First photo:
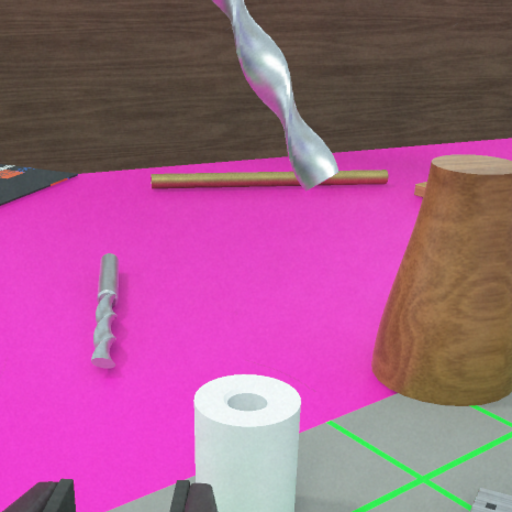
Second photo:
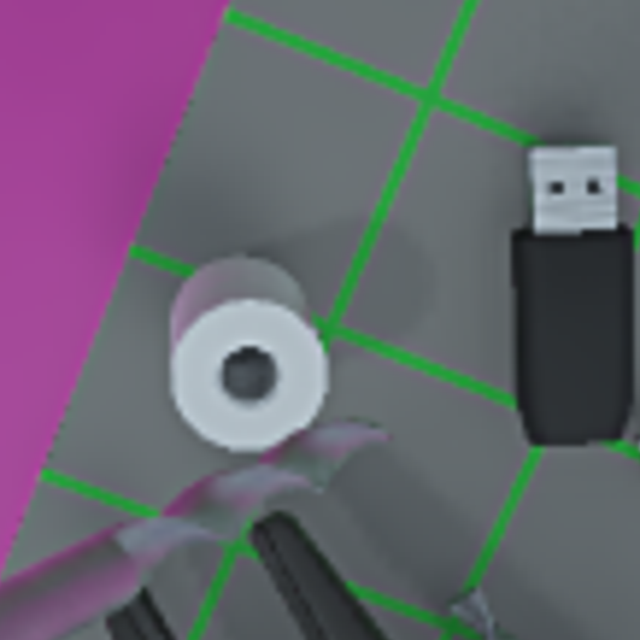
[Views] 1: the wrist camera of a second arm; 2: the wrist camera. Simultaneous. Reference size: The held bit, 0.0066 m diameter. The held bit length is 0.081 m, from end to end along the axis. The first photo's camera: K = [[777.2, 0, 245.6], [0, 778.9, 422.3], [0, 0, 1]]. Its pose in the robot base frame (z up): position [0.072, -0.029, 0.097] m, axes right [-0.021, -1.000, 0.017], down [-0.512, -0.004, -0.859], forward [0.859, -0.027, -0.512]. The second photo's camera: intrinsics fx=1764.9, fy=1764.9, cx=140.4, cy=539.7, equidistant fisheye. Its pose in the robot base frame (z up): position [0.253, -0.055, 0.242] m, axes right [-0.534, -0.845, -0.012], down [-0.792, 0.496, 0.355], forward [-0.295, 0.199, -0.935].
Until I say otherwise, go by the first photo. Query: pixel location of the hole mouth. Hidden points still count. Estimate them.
[247, 399]

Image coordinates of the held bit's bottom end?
[322, 181]

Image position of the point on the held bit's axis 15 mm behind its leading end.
[277, 92]

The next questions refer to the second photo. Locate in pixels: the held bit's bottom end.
[362, 432]

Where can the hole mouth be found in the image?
[249, 376]

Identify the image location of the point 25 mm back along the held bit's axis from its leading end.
[234, 501]

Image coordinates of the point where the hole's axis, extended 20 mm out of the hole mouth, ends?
[257, 422]

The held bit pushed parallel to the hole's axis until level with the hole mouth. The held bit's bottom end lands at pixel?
[328, 338]

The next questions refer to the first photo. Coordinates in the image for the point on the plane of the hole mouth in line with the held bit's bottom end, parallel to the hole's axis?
[307, 402]

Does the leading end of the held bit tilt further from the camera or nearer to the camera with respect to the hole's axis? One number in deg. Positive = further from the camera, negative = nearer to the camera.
-17

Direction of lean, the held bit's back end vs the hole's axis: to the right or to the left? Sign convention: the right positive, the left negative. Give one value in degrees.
-30

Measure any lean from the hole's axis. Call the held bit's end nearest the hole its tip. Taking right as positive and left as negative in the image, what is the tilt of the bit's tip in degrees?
30°

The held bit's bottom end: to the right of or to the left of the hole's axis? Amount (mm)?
Right, 11.1 mm

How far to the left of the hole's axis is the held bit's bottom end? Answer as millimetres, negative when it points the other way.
-11.1
